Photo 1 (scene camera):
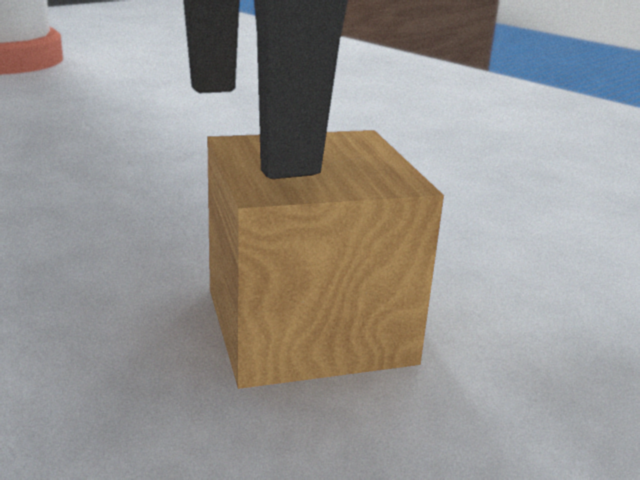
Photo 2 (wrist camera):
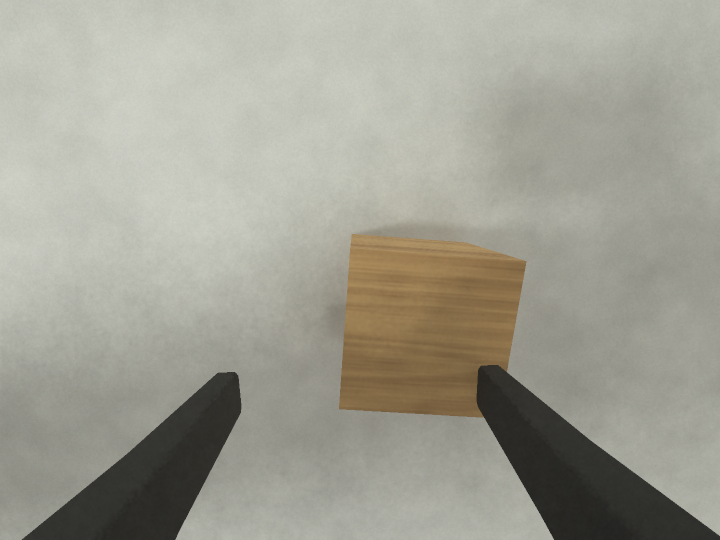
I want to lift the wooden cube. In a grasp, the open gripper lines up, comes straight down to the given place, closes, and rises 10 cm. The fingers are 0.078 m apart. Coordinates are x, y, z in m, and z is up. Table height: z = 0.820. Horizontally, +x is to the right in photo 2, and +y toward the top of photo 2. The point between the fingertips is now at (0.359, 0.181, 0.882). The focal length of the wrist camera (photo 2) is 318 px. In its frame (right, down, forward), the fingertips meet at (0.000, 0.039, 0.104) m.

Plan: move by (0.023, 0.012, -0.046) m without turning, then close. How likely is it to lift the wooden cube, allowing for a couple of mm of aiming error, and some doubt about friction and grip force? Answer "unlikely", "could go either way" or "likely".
likely
